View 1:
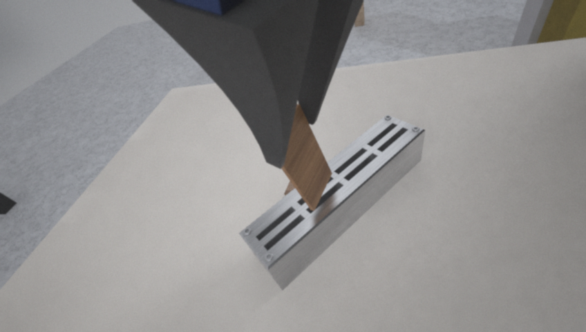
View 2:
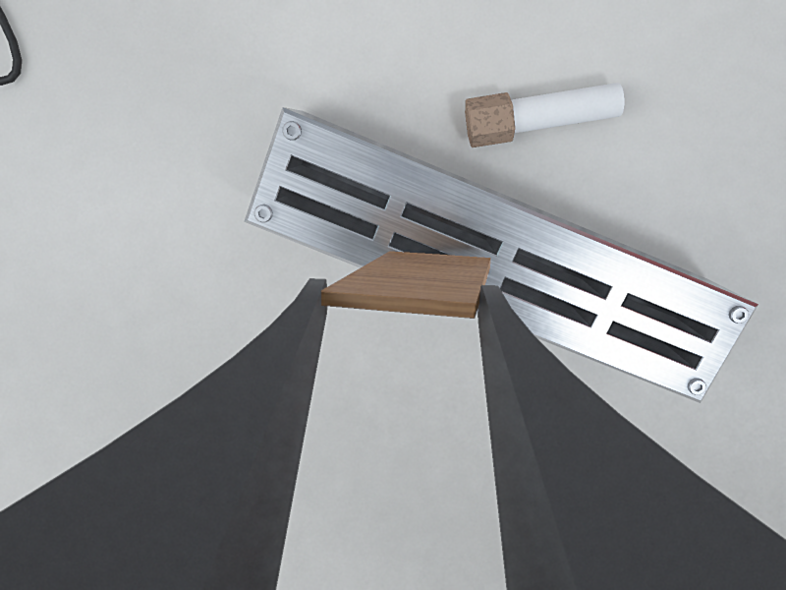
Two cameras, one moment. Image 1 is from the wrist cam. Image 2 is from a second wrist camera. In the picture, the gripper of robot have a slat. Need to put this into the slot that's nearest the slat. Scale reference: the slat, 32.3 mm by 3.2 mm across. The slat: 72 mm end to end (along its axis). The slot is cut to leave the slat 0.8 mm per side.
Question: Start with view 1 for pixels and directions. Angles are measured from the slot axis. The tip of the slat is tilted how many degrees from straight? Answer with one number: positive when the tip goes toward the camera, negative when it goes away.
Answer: -6°

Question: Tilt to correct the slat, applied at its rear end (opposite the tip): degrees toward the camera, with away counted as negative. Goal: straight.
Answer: -6°

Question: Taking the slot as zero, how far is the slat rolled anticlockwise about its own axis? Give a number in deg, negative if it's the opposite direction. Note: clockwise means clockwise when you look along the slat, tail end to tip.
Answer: 20

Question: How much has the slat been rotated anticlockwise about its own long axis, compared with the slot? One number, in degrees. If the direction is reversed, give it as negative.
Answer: 20

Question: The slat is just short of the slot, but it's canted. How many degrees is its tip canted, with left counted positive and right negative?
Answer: -9°
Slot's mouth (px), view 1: [325, 197]
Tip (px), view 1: [321, 191]
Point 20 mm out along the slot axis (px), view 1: [321, 180]
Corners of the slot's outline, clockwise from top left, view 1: [306, 209], [338, 182], [343, 185], [310, 213]
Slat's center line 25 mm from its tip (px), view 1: [311, 172]
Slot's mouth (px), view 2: [439, 258]
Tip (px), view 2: [439, 259]
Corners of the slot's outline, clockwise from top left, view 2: [394, 232], [489, 271], [483, 284], [389, 246]
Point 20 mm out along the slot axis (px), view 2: [442, 272]
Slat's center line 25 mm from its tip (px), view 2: [428, 270]
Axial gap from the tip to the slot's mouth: 7 mm
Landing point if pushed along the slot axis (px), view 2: [438, 254]
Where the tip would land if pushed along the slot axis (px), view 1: [323, 197]

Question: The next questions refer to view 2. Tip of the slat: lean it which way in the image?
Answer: Left
